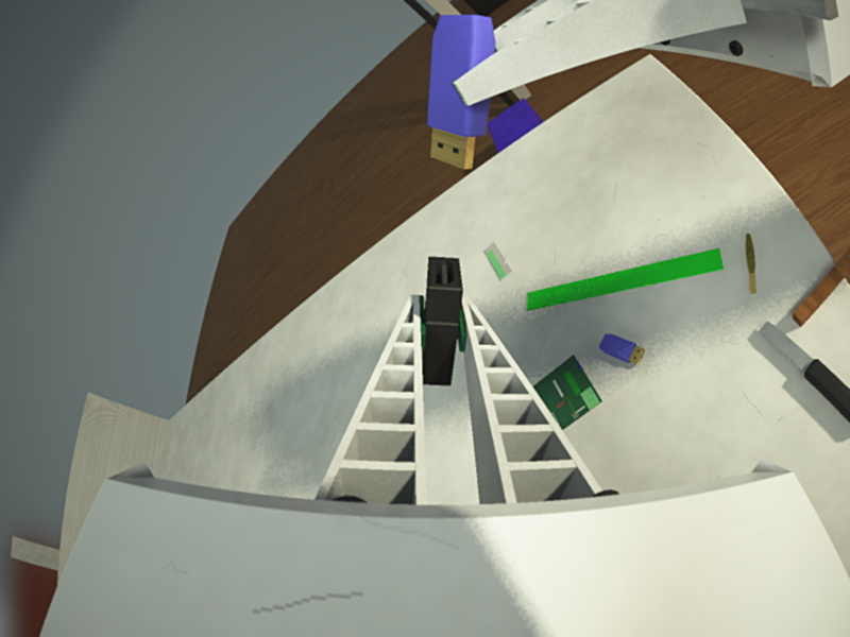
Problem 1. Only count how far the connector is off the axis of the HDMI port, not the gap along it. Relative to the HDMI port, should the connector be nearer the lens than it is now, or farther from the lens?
Nearer

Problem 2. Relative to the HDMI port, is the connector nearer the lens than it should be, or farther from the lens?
Farther

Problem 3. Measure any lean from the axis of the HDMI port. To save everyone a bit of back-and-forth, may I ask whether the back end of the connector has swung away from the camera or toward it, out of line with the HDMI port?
Toward
